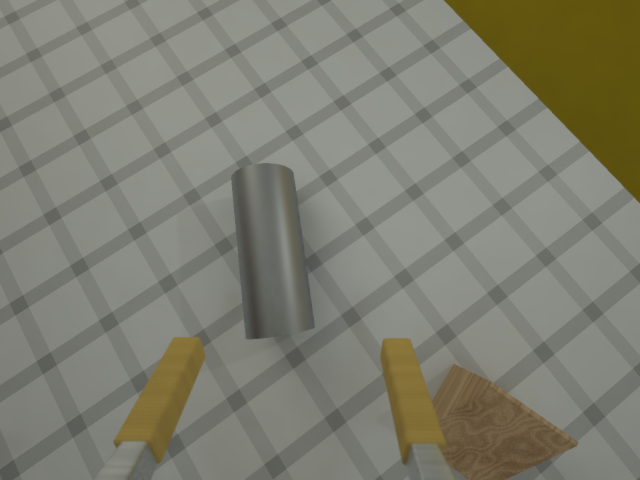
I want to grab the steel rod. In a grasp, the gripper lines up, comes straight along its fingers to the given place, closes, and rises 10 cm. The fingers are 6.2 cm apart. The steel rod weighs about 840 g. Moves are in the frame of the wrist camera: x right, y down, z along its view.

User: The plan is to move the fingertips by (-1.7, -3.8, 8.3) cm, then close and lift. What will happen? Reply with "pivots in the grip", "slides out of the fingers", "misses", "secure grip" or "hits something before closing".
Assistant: secure grip

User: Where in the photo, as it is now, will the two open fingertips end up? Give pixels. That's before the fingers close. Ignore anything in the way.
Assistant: (228, 238) and (326, 239)

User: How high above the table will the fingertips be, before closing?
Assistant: 0.9 cm
